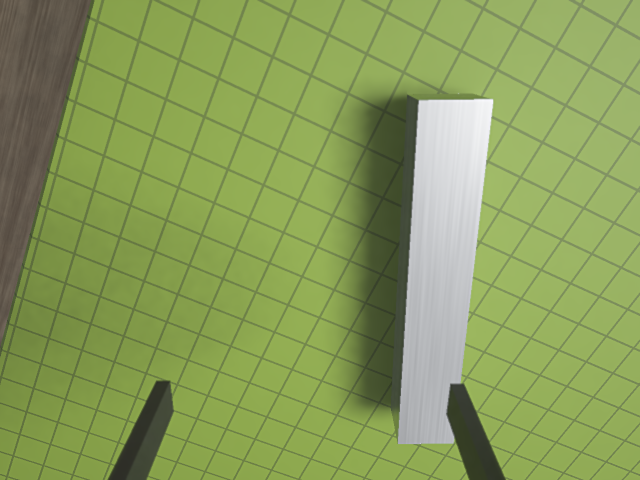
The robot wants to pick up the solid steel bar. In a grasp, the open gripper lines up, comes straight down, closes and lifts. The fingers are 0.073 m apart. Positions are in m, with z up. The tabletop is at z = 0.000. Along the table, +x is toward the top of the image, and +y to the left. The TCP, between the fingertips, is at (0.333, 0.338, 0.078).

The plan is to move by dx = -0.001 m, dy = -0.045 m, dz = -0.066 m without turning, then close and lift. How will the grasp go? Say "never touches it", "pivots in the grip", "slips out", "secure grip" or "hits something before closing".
secure grip
